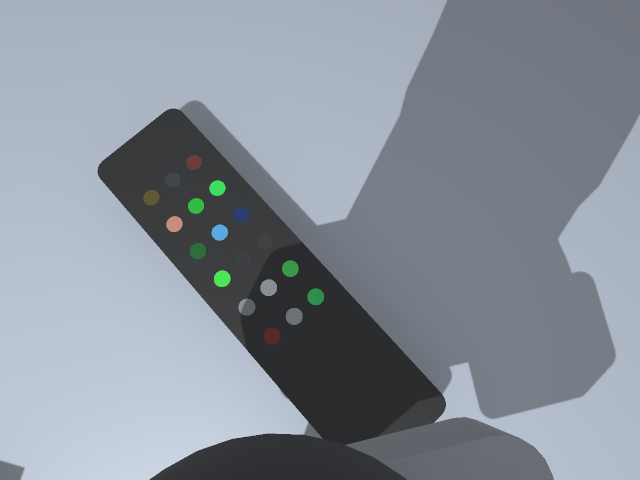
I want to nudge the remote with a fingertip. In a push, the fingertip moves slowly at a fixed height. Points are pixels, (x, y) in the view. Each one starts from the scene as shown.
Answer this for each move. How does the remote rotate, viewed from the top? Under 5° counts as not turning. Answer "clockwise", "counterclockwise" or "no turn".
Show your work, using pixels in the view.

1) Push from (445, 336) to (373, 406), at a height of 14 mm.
Center of mass: (265, 283)
Looking along the push, its line passes 68 mm left of the center of mass.
Pushing on the left turns it clockwise.
Answer: clockwise

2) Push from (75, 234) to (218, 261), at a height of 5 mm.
Center of mass: (265, 283)
Looking along the push, its line passes 7 mm left of the center of mass.
Pushing on the left turns it clockwise.
Answer: clockwise

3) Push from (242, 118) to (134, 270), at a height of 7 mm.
Center of mass: (265, 283)
Looking along the push, its line passes 53 mm right of the center of mass.
Pushing on the right turns it counterclockwise.
Answer: counterclockwise

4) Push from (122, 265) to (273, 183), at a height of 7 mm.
Center of mass: (265, 283)
Looking along the push, its line passes 40 mm left of the center of mass.
Pushing on the left turns it clockwise.
Answer: clockwise

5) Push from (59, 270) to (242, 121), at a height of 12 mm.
Center of mass: (265, 283)
Looking along the push, its line passes 64 mm left of the center of mass.
Pushing on the left turns it clockwise.
Answer: clockwise

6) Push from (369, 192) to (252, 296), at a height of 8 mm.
Center of mass: (265, 283)
The line of the push goes through the center of mass.
That leaves almost no lever to turn it.
Answer: no turn
